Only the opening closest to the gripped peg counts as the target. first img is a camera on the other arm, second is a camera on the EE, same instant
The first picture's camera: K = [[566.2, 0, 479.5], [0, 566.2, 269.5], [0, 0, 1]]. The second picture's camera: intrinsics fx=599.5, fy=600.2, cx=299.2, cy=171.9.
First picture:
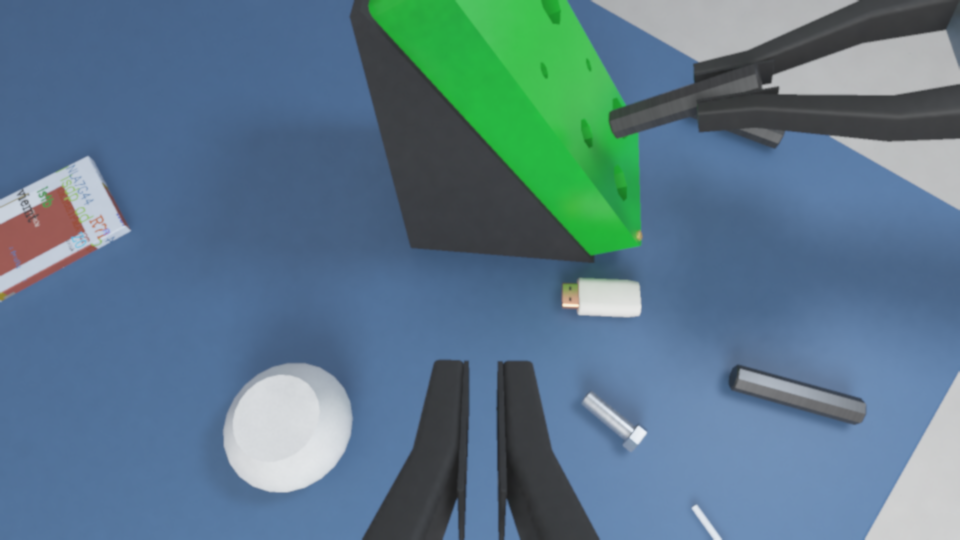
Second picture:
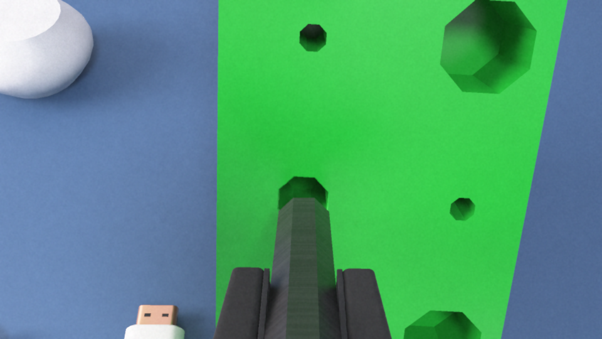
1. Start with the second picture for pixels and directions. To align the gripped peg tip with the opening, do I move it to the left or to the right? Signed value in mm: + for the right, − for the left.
-0.2
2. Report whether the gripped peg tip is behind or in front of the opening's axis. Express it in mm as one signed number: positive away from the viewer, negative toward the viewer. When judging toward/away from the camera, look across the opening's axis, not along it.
0.0
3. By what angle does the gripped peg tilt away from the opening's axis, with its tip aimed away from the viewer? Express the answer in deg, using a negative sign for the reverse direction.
+1
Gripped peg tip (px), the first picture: [613, 124]
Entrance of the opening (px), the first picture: [587, 133]
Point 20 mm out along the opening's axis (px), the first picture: [626, 121]
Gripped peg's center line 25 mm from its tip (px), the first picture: [665, 108]
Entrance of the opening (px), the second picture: [303, 200]
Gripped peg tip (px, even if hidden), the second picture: [303, 219]
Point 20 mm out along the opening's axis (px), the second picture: [302, 230]
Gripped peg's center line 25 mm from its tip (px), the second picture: [303, 264]
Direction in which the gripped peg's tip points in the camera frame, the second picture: [0.01, -0.33, 0.94]
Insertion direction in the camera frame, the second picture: [0.01, -0.34, 0.94]
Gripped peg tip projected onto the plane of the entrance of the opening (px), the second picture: [303, 200]
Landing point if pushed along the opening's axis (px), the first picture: [587, 133]
